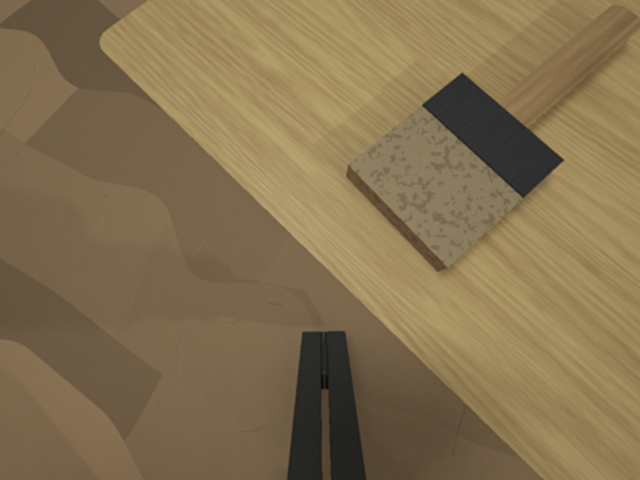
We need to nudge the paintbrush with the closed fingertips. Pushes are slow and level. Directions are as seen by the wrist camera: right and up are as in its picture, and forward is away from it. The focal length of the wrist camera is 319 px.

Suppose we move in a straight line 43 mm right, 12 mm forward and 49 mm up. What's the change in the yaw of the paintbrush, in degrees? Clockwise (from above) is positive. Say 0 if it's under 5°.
0

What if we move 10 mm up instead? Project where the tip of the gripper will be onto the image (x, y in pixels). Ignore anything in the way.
(323, 312)
